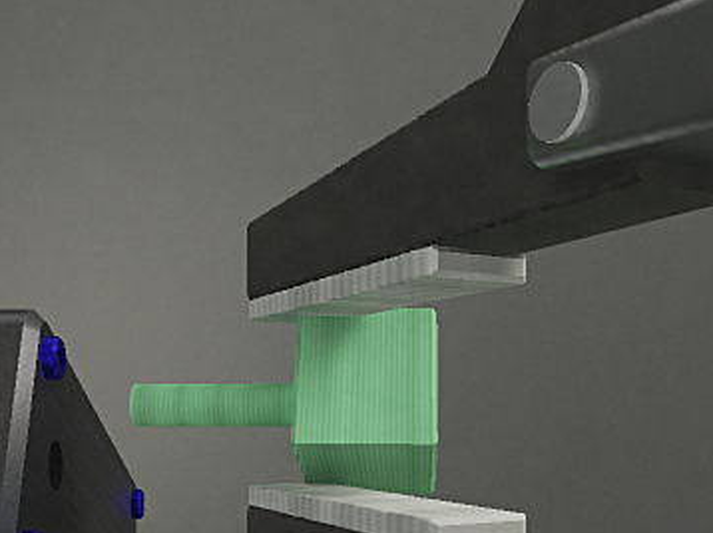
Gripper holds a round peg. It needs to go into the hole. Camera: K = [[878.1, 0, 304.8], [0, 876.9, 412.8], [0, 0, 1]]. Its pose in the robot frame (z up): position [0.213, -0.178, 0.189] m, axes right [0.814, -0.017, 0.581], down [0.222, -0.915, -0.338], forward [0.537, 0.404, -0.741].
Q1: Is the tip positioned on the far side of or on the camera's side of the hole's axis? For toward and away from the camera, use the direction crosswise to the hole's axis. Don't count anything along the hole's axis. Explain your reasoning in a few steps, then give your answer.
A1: Tip at (136, 405), hole at (55, 465)
Gap along the axis ≈ 10.5 mm
Pushed straight in, it lands at (48, 406)
Its miss has a component of 6.5 px towards the camera
Scale that way ≈ 2.32 px/mm
Offset = 6.5 / 2.32 = 2.8 mm
So: Camera's side
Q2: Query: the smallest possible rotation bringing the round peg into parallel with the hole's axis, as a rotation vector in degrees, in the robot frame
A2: [-2, 7, 3]
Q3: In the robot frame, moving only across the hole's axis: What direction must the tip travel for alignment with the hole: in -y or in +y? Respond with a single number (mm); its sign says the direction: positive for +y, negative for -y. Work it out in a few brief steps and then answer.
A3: Move down in the image ≈ 7.2 mm, along [0.22, -0.92, -0.31]
Move away from the camera ≈ 2.8 mm, along [0.54, 0.38, -0.75]
y: 7.2 × -0.92 + 2.8 × 0.38 = -5.6 mm
So: -5.6
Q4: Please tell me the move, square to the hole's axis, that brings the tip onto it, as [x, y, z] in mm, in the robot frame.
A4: [3.1, -5.6, -4.3]
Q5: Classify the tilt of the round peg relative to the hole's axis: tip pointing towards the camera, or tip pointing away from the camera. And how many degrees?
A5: Away, 8 degrees
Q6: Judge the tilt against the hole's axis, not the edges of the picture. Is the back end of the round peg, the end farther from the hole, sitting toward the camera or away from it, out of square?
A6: Toward the camera
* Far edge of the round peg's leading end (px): (142, 405)
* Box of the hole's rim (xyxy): [48, 439, 62, 491]
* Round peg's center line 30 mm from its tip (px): (385, 404)
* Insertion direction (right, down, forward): [-1.00, 0.02, 0.00]
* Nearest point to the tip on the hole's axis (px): (141, 463)
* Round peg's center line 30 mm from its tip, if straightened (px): (384, 401)
